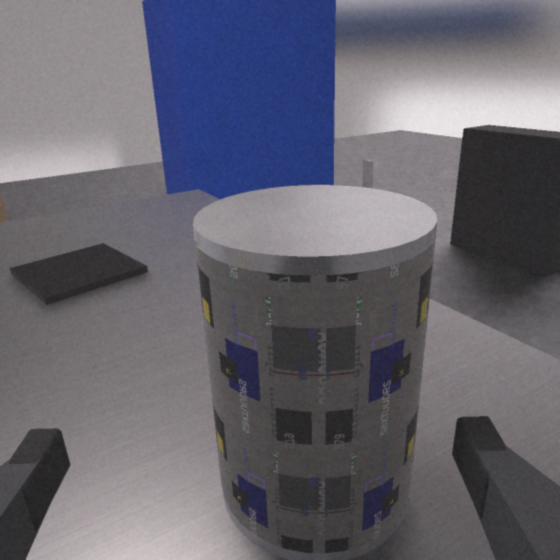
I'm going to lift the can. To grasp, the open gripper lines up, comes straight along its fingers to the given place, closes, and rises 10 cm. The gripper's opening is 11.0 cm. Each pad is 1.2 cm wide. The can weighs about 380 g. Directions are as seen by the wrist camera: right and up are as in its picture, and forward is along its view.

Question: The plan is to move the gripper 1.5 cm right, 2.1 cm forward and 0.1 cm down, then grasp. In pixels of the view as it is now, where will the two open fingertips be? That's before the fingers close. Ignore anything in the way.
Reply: [141, 429] and [477, 420]

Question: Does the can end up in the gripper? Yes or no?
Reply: No

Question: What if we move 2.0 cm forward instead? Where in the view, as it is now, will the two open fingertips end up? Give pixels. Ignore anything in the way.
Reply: [93, 426] and [431, 416]

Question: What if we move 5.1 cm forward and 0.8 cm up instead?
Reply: [123, 381] and [406, 373]

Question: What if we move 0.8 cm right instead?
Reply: [95, 447] and [482, 436]
